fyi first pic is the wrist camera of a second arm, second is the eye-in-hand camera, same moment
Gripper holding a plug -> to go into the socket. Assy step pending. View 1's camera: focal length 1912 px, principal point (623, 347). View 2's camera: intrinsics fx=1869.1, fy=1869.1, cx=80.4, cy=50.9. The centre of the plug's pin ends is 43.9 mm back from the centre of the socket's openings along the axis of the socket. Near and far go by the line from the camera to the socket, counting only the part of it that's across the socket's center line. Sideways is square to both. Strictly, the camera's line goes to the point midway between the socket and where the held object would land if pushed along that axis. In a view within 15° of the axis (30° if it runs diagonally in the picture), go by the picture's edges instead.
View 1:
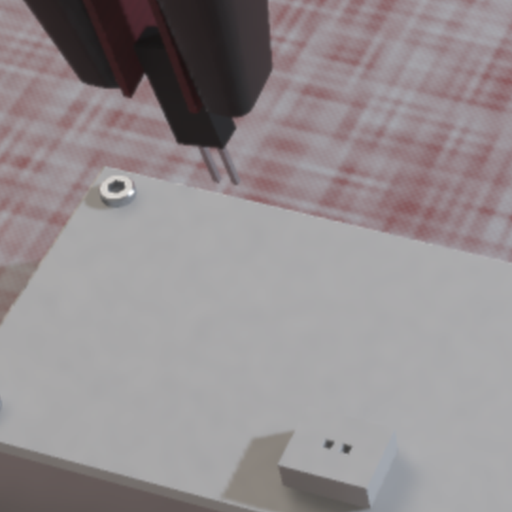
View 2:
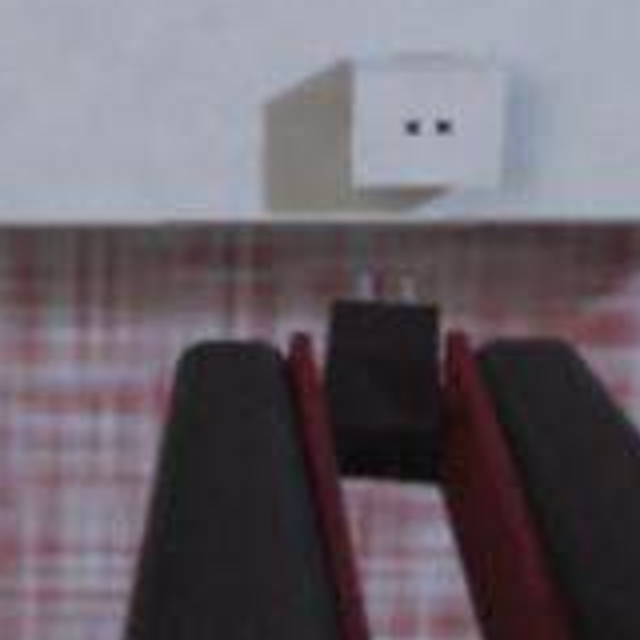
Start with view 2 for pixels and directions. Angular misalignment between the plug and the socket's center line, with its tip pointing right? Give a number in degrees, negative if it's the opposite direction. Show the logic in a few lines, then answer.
Tip at (386, 281)
20 mm back along its center line: (378, 431)
If it were straight, that would be at (445, 433)
The difference has a component of 59.8 px left
At about 19.68 px/mm, that's 59.8 / 19.68 = 3.0 mm
Its rear end leans asin(3.0 / 20) = 9° that way, so its tip points right
Answer: 9
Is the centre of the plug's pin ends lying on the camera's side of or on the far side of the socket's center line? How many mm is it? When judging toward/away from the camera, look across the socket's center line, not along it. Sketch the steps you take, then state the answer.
View 2: tip at (386, 281), socket at (428, 128)
View 1: tip at (227, 181), socket at (336, 446)
Let g be the gap along the axis, d the offset away from view 2's camera, and s the offset to the right in view 2
s ≈ -7.3 mm
In view 2 it looks 7.0 mm out along the axis: 0.35 g + 0.94 d + 0.06 s = 7.0
In view 1 it looks 33.2 mm out along the axis: 0.59 g - 0.8 d - 0.08 s = 33.2
Solving: g = 43.9 mm, d = -8.4 mm
Answer: Camera's side, 8.4 mm
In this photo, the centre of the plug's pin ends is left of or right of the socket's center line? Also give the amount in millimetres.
Left, 7.3 mm
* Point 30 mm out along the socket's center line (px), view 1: (307, 303)
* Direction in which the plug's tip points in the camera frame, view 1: [0.16, 0.65, 0.74]
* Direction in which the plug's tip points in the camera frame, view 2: [0.18, -0.26, 0.95]
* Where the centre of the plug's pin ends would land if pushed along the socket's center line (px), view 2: (308, 80)
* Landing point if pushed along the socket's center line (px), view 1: (279, 403)
